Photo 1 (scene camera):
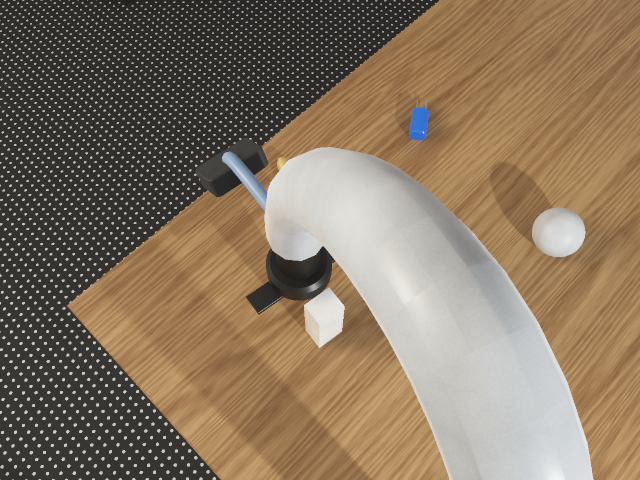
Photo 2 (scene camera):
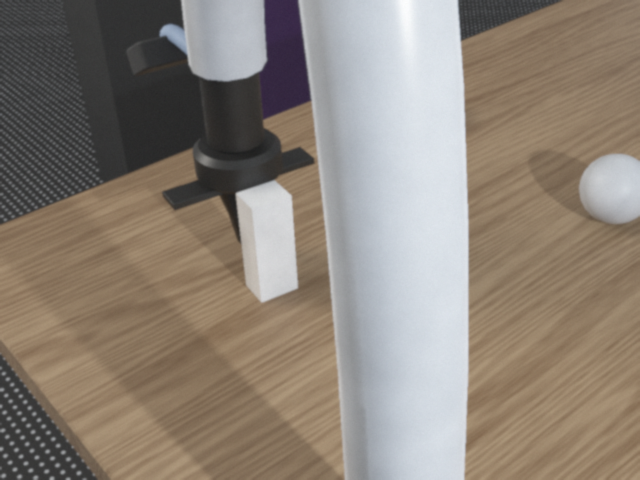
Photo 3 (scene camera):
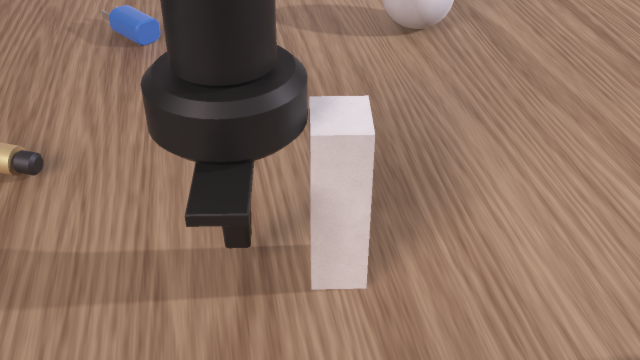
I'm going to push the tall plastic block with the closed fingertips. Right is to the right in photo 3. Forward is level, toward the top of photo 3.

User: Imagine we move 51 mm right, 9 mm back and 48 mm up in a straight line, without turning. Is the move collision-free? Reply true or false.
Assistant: false
